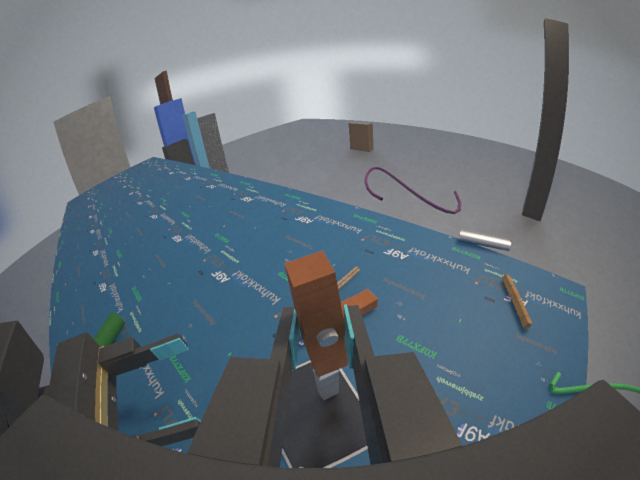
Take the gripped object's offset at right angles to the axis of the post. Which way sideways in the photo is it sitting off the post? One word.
right
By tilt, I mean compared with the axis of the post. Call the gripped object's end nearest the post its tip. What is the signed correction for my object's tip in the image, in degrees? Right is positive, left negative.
-3°
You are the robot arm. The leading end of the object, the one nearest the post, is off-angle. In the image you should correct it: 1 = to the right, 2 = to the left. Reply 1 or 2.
2
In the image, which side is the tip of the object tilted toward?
Right
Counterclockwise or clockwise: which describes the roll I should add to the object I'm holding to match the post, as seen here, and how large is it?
Counterclockwise, 6°.
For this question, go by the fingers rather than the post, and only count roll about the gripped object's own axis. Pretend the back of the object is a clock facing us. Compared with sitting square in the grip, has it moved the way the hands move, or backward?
It has moved backward, 20°.
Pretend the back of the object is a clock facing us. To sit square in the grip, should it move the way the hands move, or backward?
It should move the way the hands move, 20°.
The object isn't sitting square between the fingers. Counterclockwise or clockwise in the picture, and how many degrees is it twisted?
Counterclockwise, 20°
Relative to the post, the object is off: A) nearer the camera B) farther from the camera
A
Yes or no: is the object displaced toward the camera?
Yes
